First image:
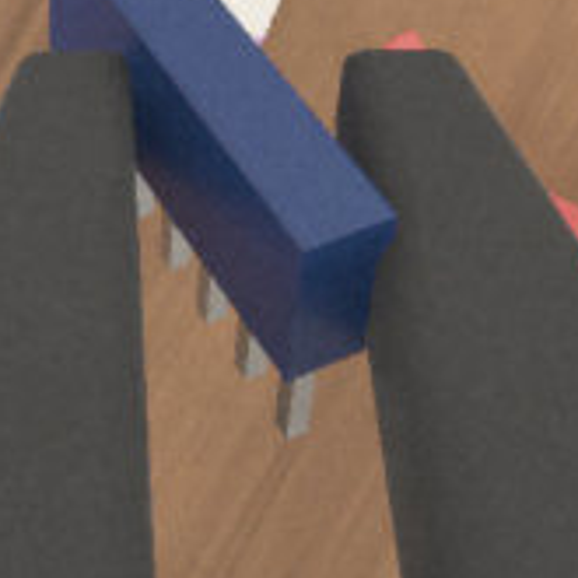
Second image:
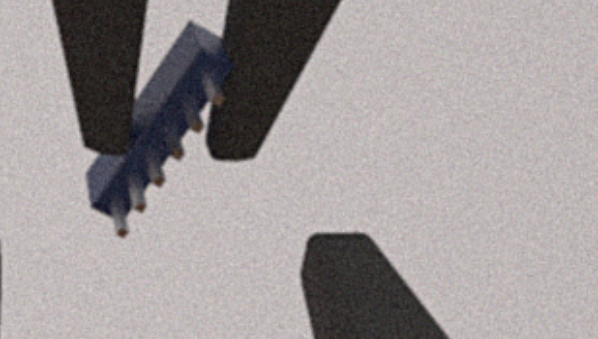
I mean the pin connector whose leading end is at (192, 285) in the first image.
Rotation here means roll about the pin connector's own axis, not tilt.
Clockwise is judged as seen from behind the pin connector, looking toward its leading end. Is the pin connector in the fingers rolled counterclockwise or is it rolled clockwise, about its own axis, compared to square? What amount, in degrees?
26 deg counterclockwise
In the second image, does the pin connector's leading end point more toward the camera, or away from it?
toward
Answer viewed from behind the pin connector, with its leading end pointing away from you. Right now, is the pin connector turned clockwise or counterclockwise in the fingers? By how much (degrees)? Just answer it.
26 deg counterclockwise
